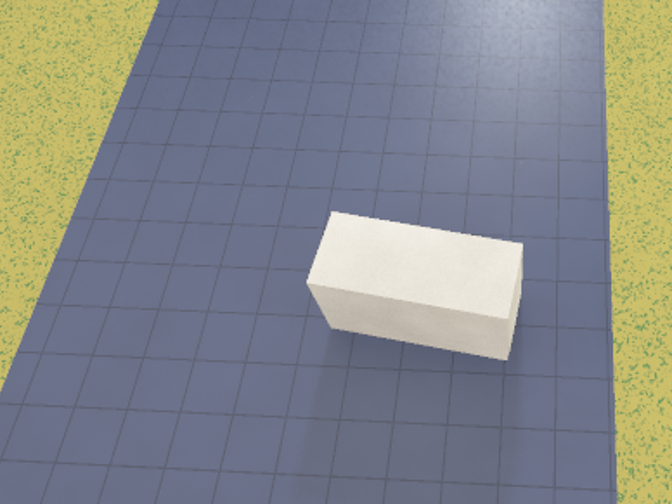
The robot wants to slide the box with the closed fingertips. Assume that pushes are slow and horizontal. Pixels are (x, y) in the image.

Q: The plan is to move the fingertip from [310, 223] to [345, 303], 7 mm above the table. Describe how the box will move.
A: It slides, and turns counterclockwise by about 20° (seen from above).
